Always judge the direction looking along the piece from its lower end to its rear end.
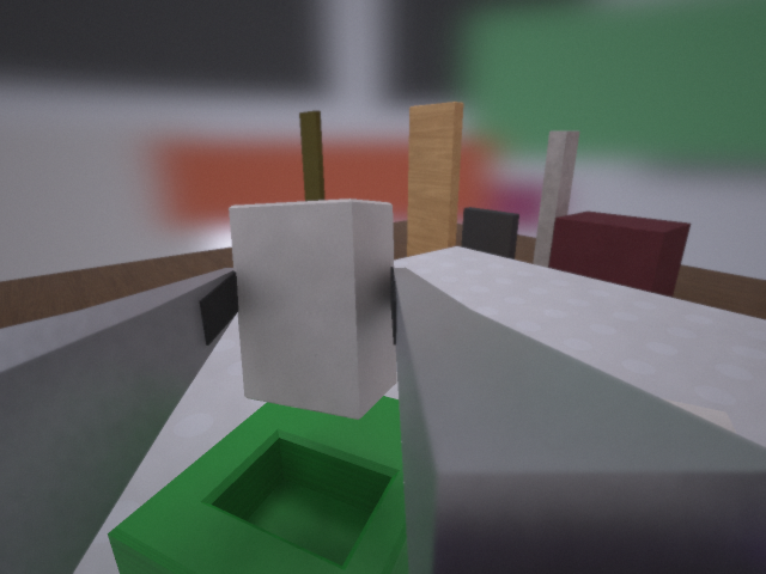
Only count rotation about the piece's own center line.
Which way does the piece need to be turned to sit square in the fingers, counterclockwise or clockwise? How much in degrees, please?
24 degrees clockwise
